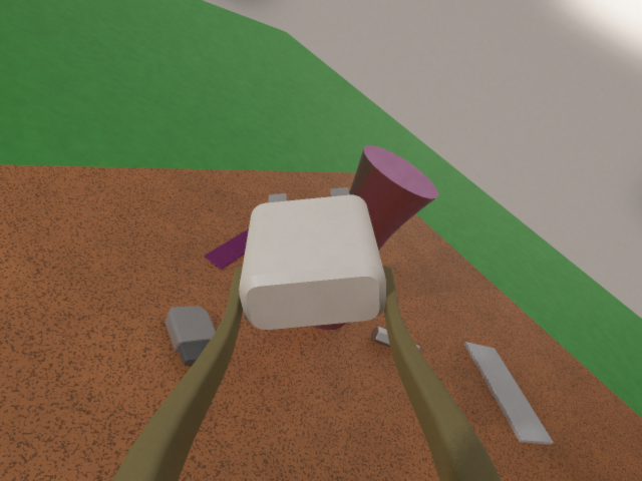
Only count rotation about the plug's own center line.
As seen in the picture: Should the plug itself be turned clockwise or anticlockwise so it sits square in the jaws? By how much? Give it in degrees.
Clockwise, 4 deg
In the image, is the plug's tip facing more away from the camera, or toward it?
Away
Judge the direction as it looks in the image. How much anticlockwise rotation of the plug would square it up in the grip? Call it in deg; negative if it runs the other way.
-4
